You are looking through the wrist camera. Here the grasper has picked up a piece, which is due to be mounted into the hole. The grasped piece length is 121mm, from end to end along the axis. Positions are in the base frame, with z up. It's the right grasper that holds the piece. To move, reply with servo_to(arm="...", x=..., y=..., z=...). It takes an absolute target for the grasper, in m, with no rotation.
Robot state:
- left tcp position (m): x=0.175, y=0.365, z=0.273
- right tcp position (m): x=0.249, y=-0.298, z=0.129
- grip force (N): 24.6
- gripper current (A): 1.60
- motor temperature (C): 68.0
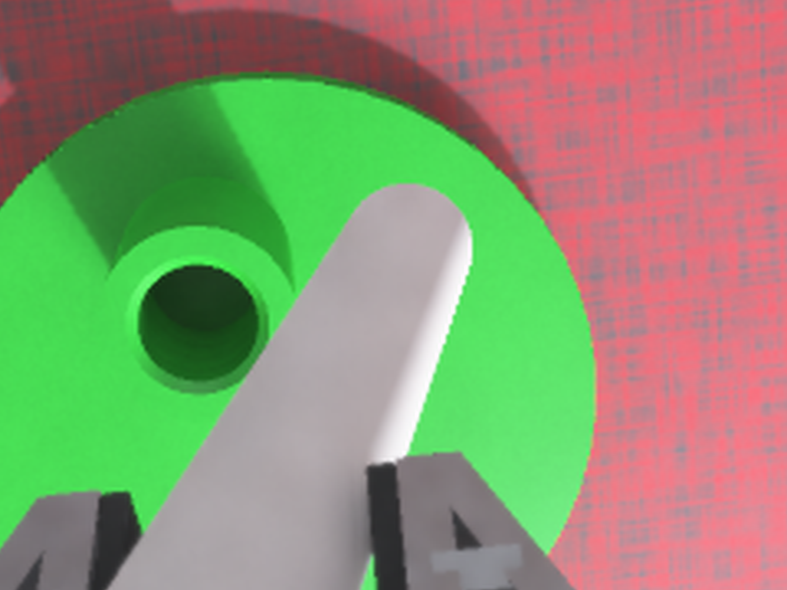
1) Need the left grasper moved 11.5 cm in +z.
servo_to(arm="left", x=0.175, y=0.365, z=0.388)
